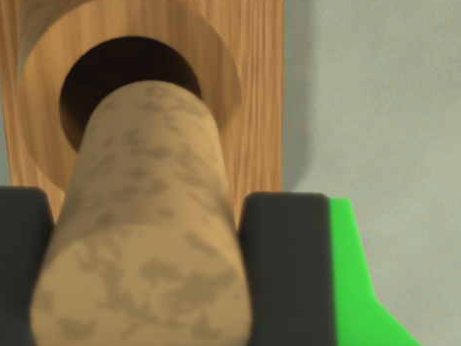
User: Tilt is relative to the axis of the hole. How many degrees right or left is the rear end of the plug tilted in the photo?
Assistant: 9° left.

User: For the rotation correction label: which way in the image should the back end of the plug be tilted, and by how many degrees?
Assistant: Right, 9°

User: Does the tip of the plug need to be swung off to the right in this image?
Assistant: No.

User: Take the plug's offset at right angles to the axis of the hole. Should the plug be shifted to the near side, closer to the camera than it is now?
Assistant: Yes

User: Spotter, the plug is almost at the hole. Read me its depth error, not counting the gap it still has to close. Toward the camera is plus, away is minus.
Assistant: -4.9 mm

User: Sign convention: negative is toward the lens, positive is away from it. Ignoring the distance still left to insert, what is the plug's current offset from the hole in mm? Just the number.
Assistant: 4.9

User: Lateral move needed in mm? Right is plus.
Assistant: -0.8 mm
